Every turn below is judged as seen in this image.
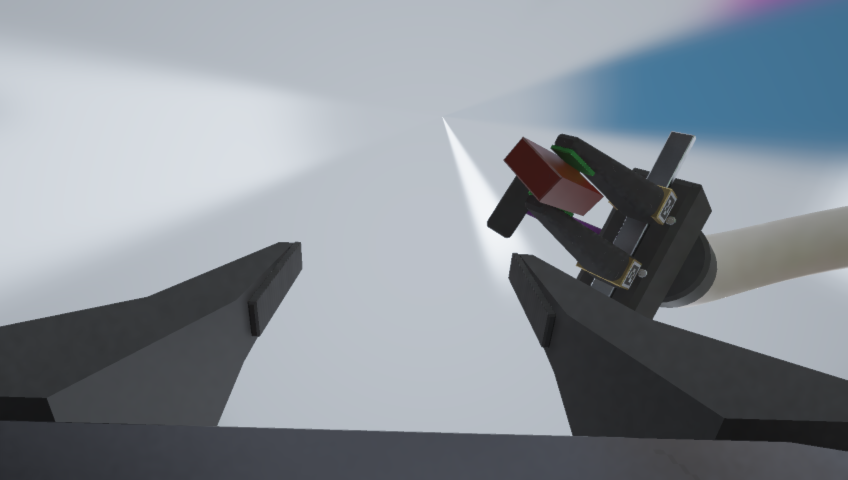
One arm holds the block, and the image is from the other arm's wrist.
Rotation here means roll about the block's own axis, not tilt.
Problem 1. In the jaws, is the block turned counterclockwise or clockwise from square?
Clockwise
